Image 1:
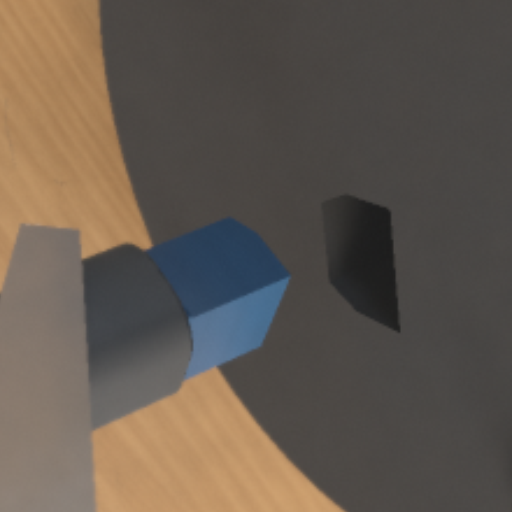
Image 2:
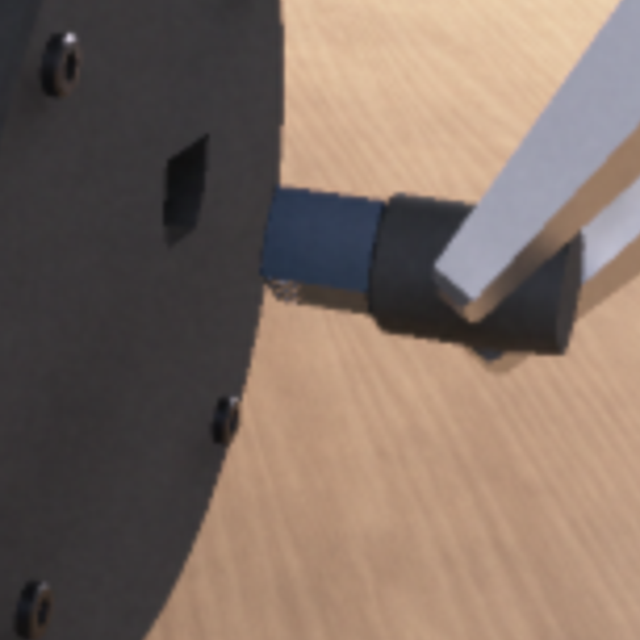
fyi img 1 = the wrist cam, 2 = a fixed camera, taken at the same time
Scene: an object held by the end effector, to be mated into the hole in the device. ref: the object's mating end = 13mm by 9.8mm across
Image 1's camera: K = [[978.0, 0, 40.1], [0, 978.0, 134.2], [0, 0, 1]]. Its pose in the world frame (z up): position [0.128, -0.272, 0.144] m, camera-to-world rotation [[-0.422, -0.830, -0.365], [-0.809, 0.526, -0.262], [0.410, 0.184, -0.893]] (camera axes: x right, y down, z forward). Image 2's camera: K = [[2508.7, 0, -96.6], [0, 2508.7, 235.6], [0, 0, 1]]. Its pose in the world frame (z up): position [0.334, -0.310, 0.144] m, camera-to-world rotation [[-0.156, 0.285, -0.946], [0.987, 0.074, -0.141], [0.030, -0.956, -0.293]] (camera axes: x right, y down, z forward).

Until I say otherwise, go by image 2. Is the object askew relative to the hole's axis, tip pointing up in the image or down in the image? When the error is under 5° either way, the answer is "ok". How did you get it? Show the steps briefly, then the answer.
Tip at (276, 246)
30 mm back along its center line: (555, 288)
If it were straight, that would be at (554, 290)
The difference has a component of 2.3 px up in the image
At about 9.59 px/mm, that's 2.3 / 9.59 = 0.2 mm
Its tail end leans asin(0.2 / 30) = 0° that way
=> ok
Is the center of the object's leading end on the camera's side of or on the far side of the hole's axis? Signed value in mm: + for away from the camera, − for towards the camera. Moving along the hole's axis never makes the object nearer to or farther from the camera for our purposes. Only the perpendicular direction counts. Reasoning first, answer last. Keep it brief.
Image 2: tip at (276, 246), hole at (185, 193)
Image 1: tip at (249, 275), hole at (358, 257)
Let g be the gap along the axis, d the offset away from image 2's camera, and s the offset downward in image 2
s ≈ 4.2 mm
In image 2 it looks 10.7 mm out along the axis: 0.95 g + 0.3 d = 10.7
In image 1 it looks -2.4 mm across the axis (down is positive): 0.66 d - 0.75 s = -2.4
Solving: g = 10.9 mm, d = 1.1 mm
=> 1.1
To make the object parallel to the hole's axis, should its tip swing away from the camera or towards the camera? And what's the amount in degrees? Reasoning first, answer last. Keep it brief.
If it were straight, the object would be seen about 75° from end-on
It's seen about 76° from end-on
Its tail end leans 76 - 75 = 1° away from the camera, so its tip points towards the camera
=> 1° away
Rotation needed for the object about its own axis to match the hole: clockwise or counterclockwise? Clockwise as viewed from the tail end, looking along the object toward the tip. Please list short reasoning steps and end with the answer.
Across its tip, its midline runs from (267, 288) to (286, 204)
Matched to the hole, that would run from (273, 288) to (280, 202)
So it's rolled about 33° clockwise
=> Counterclockwise
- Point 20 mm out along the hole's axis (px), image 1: (200, 320)
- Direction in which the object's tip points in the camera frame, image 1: [0.89, -0.29, 0.35]
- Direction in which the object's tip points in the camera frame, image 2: [-0.91, -0.14, 0.38]
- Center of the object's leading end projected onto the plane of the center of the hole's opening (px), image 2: (182, 231)
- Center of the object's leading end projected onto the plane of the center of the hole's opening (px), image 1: (330, 244)
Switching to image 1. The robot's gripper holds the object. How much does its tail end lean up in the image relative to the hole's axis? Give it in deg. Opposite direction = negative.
-1
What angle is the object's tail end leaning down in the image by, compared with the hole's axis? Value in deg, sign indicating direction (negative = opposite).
1
